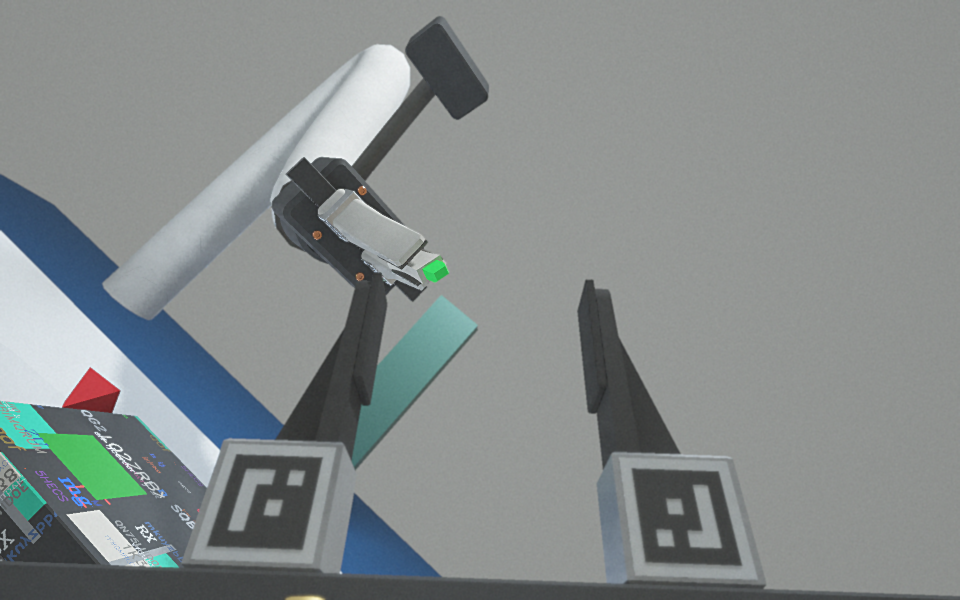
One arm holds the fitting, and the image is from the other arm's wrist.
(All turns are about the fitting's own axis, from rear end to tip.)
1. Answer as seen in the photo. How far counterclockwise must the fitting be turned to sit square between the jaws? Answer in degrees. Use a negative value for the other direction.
16
